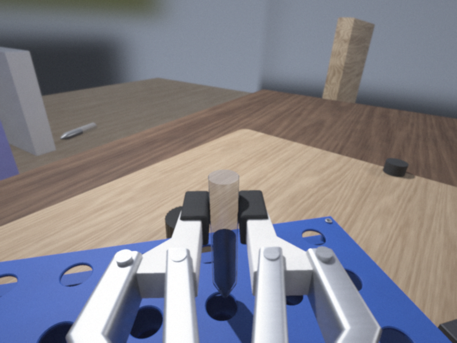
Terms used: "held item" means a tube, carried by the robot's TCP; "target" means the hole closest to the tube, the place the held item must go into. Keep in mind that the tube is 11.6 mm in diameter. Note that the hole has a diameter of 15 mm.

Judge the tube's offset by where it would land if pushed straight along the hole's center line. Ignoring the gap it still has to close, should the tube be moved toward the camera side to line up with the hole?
Yes

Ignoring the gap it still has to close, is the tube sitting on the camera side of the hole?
No

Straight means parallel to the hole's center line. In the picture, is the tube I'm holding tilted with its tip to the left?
No

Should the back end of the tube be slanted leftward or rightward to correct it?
It should be slanted rightward.

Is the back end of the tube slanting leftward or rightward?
It slants leftward.

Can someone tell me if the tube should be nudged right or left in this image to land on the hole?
It should be nudged left.

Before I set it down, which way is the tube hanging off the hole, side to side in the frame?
Right
